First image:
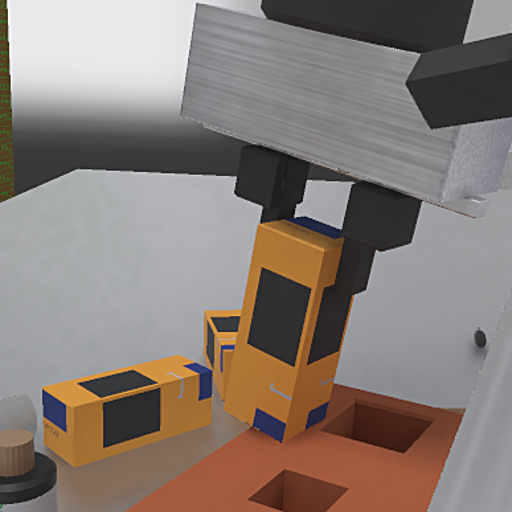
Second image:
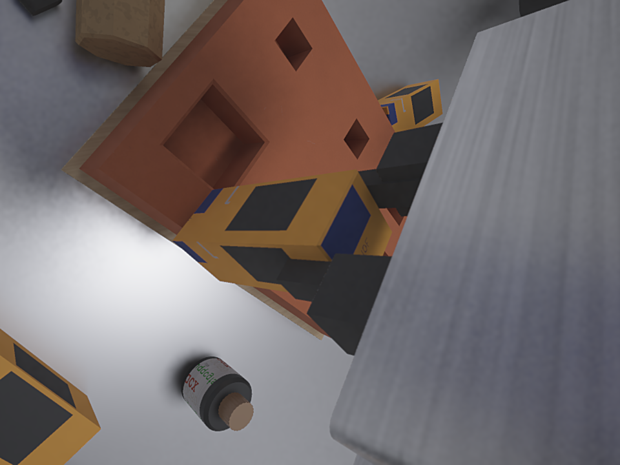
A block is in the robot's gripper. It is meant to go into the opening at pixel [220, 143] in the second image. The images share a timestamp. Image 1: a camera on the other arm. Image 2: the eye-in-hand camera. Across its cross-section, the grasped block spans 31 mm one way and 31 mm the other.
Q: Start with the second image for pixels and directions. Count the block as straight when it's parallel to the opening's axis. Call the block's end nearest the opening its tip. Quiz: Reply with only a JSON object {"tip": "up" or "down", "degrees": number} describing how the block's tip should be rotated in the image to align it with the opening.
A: {"tip": "up", "degrees": 8}
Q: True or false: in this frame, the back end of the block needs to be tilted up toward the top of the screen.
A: False
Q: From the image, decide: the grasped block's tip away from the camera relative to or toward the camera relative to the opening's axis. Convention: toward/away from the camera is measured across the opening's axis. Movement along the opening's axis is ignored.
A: Toward
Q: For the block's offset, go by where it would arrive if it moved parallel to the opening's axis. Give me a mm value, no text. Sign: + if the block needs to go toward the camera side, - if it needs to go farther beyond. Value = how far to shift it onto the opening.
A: -0.9
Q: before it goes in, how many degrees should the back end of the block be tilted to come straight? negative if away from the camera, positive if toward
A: +6°
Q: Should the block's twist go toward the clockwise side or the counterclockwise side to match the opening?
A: counterclockwise
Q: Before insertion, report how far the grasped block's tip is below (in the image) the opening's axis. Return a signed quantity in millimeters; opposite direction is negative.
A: 43.8
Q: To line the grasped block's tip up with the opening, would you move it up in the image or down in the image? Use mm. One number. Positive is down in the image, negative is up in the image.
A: -43.8
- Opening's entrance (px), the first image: (377, 423)
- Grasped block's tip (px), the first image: (274, 415)
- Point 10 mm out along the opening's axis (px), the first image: (378, 401)
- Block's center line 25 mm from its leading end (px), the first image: (285, 362)
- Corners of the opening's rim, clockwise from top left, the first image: (318, 428), (355, 399), (433, 418), (402, 451)
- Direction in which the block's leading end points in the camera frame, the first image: [-0.20, 0.92, 0.33]
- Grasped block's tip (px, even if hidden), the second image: (215, 235)
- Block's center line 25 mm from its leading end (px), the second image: (248, 236)
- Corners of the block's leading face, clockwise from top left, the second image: (211, 192), (249, 232), (218, 279), (173, 240)
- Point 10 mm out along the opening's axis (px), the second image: (231, 142)
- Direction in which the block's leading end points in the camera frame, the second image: [-0.76, 0.00, 0.66]
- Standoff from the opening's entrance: 2.8 mm
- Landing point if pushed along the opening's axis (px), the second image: (212, 235)
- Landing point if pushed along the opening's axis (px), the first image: (274, 421)
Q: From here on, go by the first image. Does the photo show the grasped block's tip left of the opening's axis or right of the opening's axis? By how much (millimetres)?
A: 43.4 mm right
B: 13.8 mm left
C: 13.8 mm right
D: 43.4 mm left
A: D
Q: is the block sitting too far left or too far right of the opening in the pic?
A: too far left
